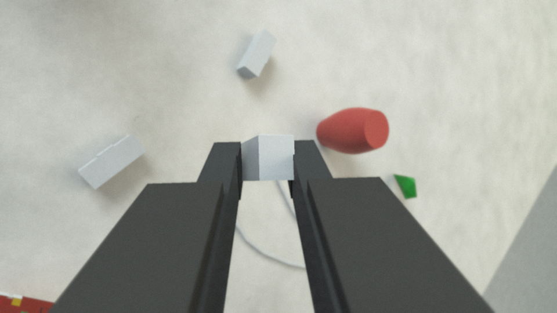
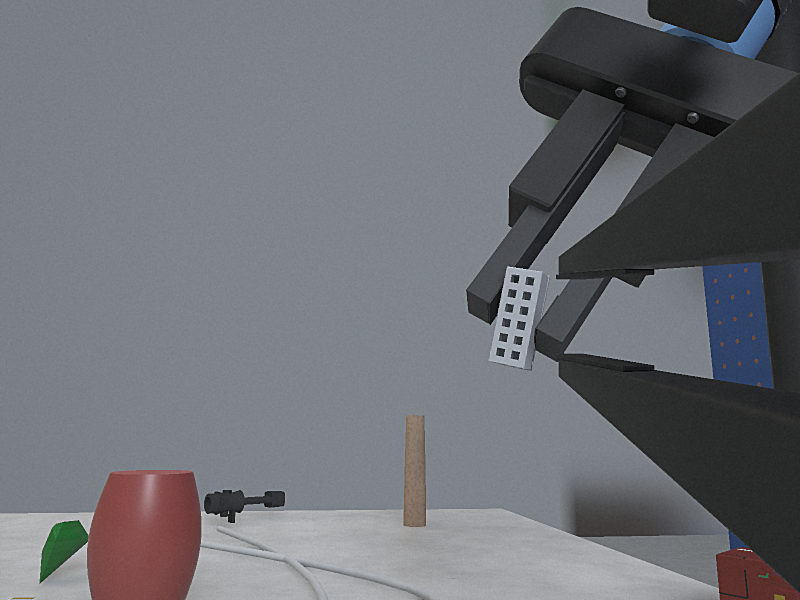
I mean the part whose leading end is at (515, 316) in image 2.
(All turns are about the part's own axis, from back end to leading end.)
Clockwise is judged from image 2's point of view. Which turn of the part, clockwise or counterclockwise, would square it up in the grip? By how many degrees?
clockwise, 18°
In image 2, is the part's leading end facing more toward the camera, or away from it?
toward
